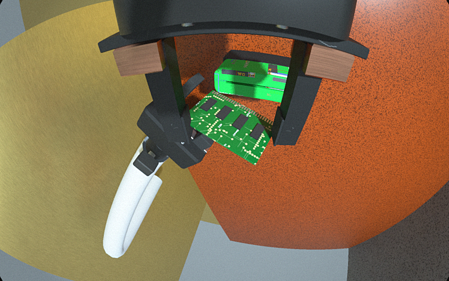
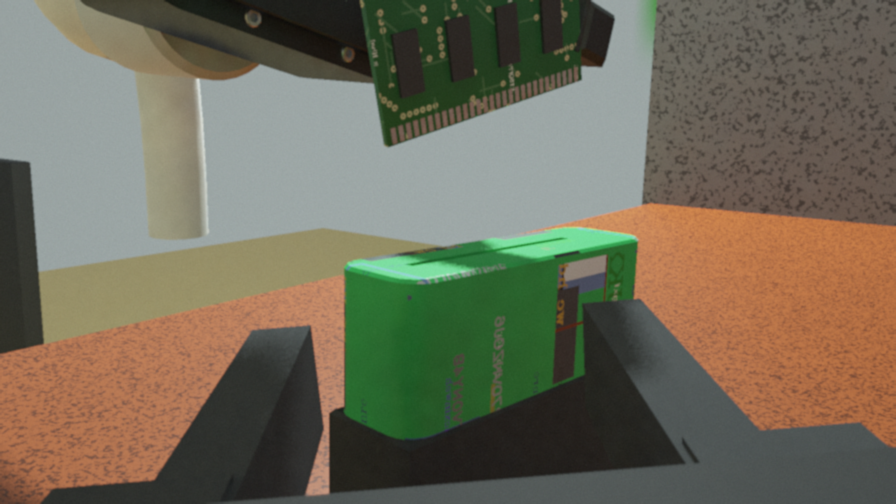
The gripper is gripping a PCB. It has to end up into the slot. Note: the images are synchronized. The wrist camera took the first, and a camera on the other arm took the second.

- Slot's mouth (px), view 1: [256, 86]
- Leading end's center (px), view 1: [244, 106]
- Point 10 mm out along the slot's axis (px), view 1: [255, 90]
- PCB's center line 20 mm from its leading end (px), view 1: [231, 121]
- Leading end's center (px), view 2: [490, 111]
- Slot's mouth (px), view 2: [495, 250]
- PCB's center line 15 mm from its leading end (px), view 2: [484, 48]
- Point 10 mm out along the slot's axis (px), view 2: [497, 211]
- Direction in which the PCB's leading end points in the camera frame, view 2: [0.12, 0.88, 0.46]
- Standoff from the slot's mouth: 35 mm
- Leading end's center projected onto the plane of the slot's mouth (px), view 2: [485, 254]
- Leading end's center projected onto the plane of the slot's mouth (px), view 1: [250, 87]
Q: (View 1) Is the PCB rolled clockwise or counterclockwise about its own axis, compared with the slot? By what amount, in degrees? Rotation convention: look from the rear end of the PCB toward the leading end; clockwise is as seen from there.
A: 10° clockwise
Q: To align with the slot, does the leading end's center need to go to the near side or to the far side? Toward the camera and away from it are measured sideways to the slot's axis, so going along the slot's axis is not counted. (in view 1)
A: Near side
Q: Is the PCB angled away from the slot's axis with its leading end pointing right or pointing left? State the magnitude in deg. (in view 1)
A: 17° right
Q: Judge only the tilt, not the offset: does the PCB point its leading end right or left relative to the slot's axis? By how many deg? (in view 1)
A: 17° right
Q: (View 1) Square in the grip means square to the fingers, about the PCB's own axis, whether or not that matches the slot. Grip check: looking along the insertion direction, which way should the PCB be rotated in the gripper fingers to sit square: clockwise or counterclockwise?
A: Counterclockwise
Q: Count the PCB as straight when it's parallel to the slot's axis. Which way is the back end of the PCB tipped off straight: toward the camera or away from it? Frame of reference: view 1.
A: The back end is tipped away from the camera.
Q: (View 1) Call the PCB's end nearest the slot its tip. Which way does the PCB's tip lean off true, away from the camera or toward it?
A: Toward
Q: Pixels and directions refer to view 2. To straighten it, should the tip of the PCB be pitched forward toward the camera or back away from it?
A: The tip should be pitched forward toward the camera.
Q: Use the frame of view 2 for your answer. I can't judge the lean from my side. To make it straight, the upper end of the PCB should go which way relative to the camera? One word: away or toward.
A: away
